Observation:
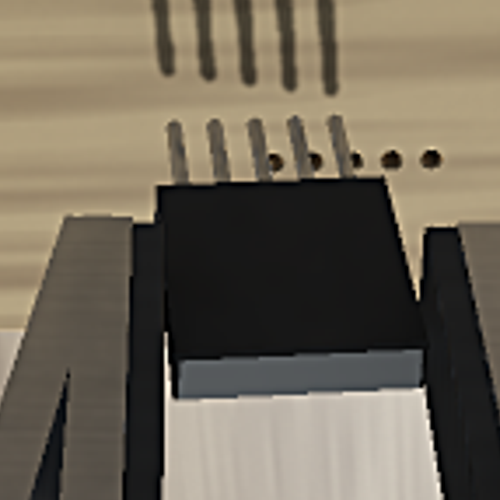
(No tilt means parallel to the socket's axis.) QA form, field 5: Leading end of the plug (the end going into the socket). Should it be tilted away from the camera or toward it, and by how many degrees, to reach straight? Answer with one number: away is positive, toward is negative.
6°
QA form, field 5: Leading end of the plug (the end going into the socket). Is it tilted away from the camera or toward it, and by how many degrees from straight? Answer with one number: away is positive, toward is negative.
-6°
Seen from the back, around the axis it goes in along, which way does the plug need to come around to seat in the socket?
Counterclockwise
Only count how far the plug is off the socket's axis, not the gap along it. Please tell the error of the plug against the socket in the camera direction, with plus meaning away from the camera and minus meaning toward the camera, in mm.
-4.6 mm
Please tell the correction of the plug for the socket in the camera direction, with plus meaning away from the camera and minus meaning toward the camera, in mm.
+4.6 mm
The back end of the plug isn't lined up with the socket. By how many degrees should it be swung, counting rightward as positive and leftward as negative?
-4°
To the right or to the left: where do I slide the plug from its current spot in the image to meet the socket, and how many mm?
To the right, 5.9 mm
